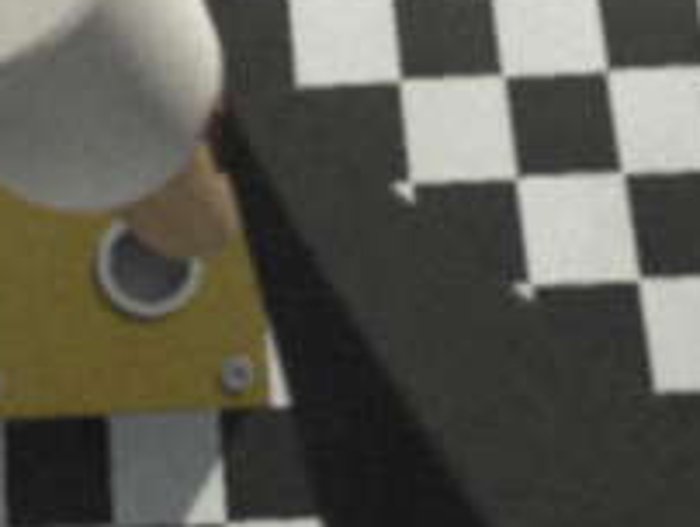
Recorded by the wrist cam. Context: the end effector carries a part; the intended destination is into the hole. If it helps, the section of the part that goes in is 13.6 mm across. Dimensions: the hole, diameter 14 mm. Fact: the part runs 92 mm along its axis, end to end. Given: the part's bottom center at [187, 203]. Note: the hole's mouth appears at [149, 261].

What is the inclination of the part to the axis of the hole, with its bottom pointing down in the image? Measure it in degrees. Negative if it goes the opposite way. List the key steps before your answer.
Bottom at [187, 203]
50 mm back along its center line: [103, 98]
If it were straight, that would be at [223, 129]
The difference has a component of 34.4 px up in the image
At about 12.18 px/mm, that's 34.4 / 12.18 = 2.8 mm
Its top leans asin(2.8 / 50) = 3° that way, so its bottom points down in the image
So: 3

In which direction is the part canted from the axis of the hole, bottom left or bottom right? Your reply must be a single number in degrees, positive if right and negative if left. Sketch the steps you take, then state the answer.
Bottom at [187, 203]
50 mm back along its center line: [103, 98]
If it were straight, that would be at [223, 129]
The difference has a component of 119.4 px left
At about 12.4 px/mm, that's 119.4 / 12.4 = 9.6 mm
Its top leans asin(9.6 / 50) = 11° that way, so its bottom points right
So: 11

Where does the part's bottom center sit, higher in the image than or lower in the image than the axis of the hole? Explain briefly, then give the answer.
Bottom at [187, 203], hole at [149, 261]
Gap along the axis ≈ 64.4 mm
Pushed straight in, it lands at [165, 248]
Its miss has a component of 13.3 px up in the image
Scale that way ≈ 6.01 px/mm
Offset = 13.3 / 6.01 = 2.2 mm
So: higher

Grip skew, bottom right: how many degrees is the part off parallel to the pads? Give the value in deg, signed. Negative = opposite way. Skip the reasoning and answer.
12
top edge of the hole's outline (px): [148, 220]
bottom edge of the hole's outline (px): [150, 304]
